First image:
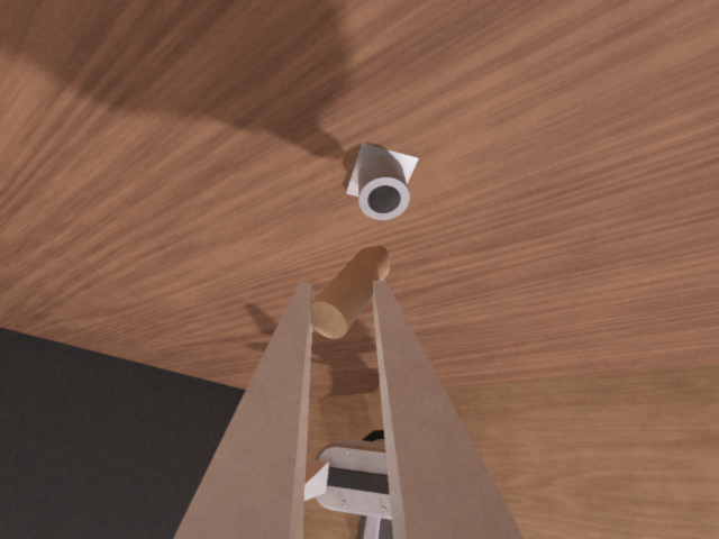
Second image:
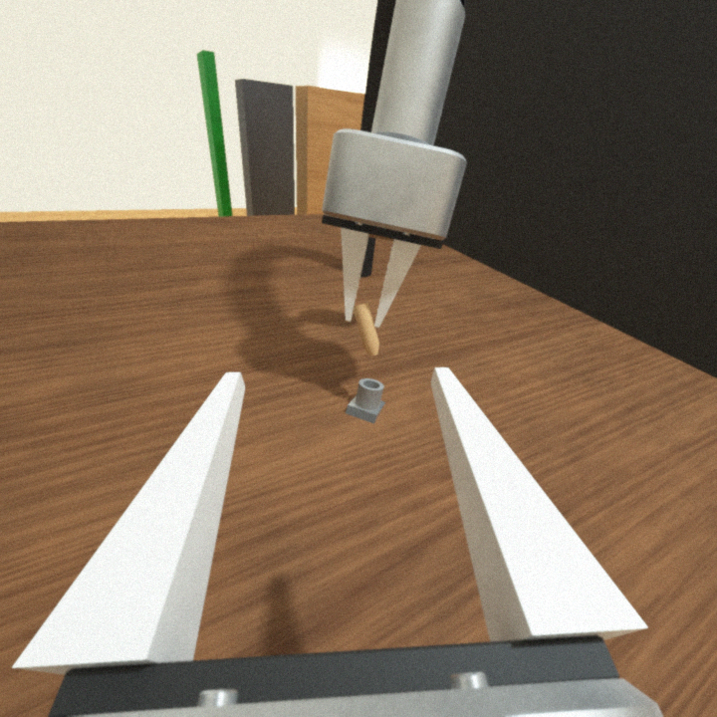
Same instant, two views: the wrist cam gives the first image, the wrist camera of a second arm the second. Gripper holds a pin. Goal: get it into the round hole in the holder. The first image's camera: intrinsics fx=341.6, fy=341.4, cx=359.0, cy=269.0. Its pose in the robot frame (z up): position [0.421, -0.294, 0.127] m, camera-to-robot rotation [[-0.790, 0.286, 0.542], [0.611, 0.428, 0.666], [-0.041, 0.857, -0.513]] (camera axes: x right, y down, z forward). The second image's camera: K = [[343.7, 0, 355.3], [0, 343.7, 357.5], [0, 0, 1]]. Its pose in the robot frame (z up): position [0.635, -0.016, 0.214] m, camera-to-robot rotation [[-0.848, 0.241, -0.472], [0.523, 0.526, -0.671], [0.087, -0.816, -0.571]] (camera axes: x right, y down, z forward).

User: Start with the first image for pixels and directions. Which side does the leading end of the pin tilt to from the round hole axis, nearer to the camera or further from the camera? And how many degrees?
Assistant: Further, 17°

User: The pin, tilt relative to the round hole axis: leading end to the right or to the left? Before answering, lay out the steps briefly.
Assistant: Leading end at (380, 253)
30 mm back along its center line: (346, 295)
If it were straight, that would be at (387, 315)
The difference has a component of 37.4 px to the left
At about 3.03 px/mm, that's 37.4 / 3.03 = 12.3 mm
Its tail end leans asin(12.3 / 30) = 24° that way, so its leading end points to the right
Answer: Right

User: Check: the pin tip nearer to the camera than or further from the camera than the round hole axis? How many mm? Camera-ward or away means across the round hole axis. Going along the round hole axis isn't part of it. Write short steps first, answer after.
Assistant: The first image: leading end at (380, 253), round hole at (384, 199)
The second image: leading end at (374, 355), round hole at (371, 384)
Let g be the gap along the axis, d the offset away from the first image's camera, and s the offset to the right in the first image
s ≈ -4.1 mm
In the first image it looks 20.2 mm out along the axis: 0.57 g + 0.82 d + 0.02 s = 20.2
In the second image it looks 24.4 mm out along the axis: 0.9 g - 0.42 d + 0.09 s = 24.4
Solving: g = 29.5 mm, d = 4.2 mm
Answer: Further, 4.2 mm
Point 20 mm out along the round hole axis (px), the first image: (388, 228)
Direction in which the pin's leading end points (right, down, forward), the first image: [0.42, -0.49, 0.76]
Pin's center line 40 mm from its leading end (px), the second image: (361, 308)
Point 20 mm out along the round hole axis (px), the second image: (375, 363)
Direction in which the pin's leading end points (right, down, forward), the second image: [0.27, 0.95, 0.13]
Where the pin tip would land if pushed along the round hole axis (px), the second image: (367, 386)
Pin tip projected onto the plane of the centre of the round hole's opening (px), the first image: (376, 209)
